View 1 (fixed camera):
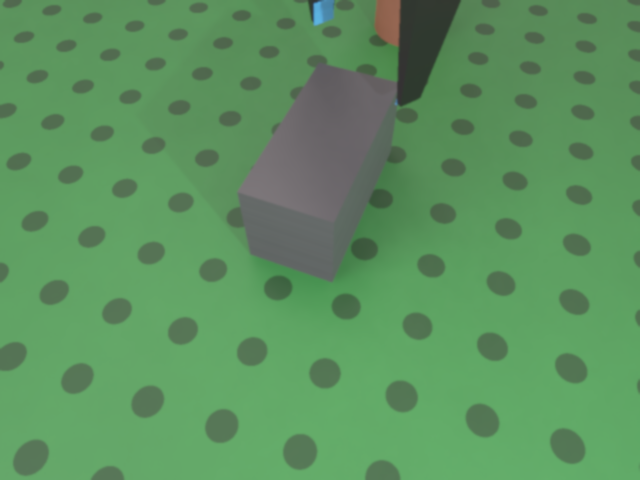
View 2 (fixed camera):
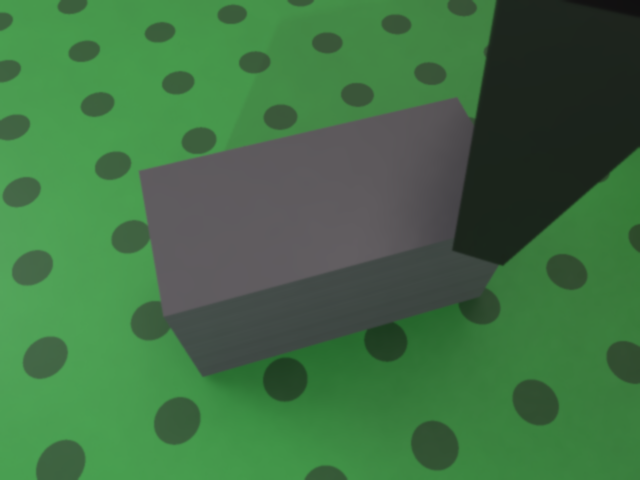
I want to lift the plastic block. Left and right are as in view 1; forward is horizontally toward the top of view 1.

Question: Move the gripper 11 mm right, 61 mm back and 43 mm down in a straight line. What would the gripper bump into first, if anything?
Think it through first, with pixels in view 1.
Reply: Path of the gripper's tip: [362, 58] to [377, 160]
Height above the table: 80 mm to 38 mm
After 41 mm, a finger hits the plastic block at [320, 62].
Answer: The plastic block
